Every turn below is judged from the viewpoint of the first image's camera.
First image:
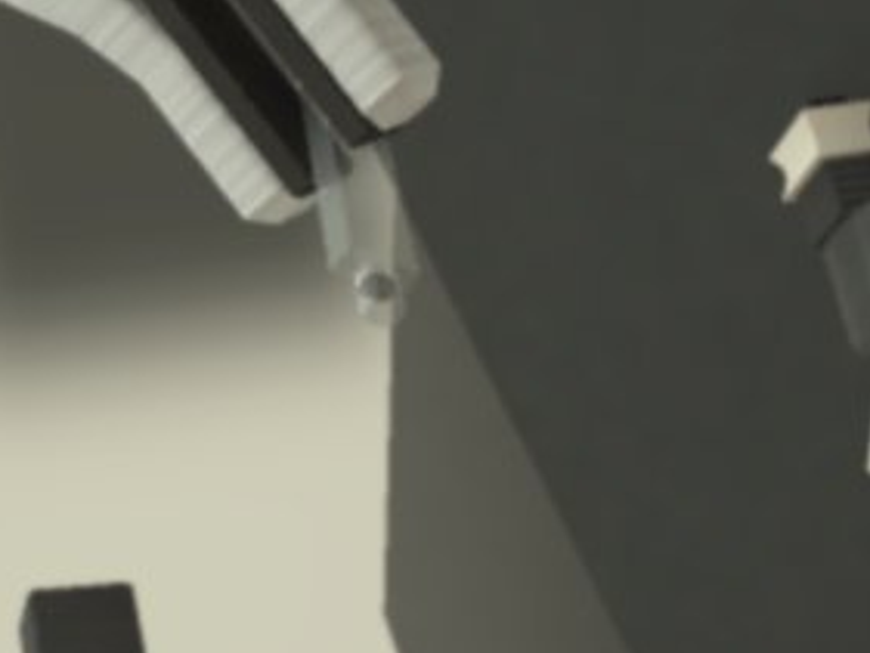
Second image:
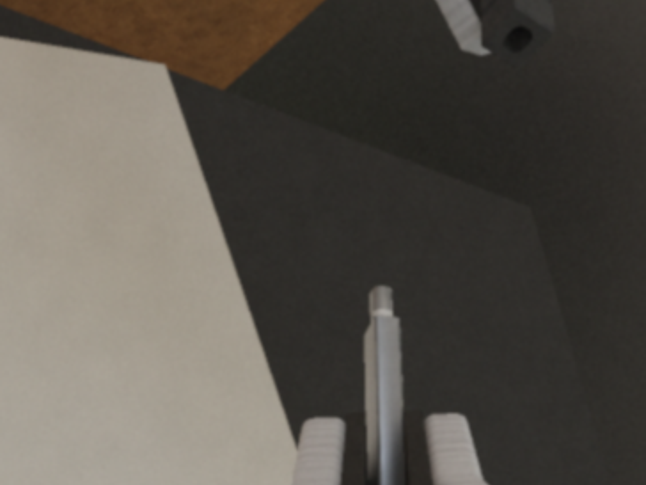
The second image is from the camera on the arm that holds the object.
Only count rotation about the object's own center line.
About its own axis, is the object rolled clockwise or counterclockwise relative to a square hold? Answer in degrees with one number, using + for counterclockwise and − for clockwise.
13
